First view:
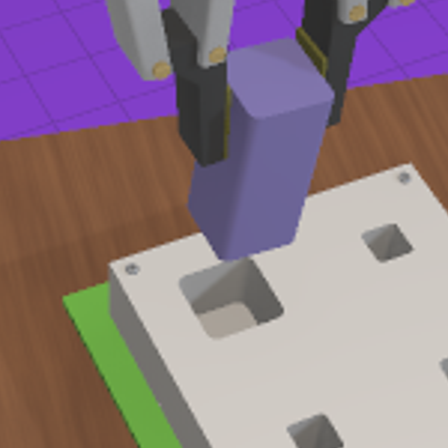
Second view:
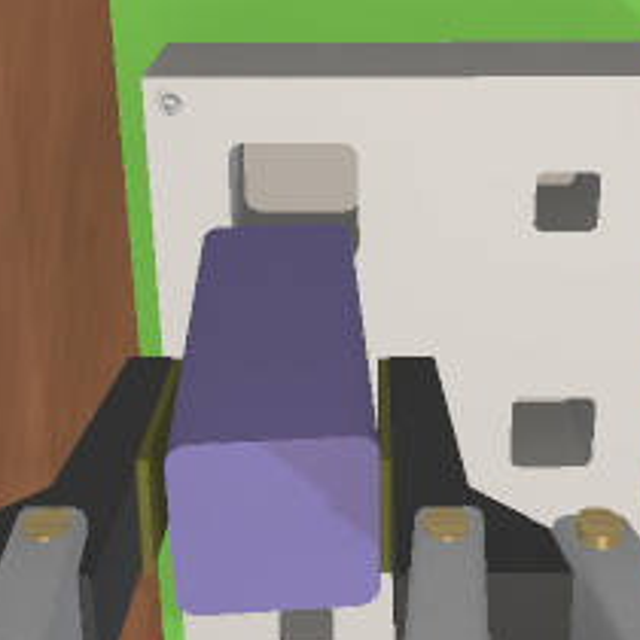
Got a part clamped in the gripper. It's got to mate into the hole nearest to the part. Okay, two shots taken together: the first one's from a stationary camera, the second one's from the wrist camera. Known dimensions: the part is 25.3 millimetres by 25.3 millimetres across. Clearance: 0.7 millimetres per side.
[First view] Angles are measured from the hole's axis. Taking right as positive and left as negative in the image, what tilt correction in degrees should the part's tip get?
4°

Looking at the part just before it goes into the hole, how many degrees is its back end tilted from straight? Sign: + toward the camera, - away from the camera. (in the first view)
-2°

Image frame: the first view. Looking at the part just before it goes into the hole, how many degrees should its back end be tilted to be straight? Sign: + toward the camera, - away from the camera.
+2°

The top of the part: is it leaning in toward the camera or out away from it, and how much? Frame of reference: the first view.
Out away from the camera, 2 degrees
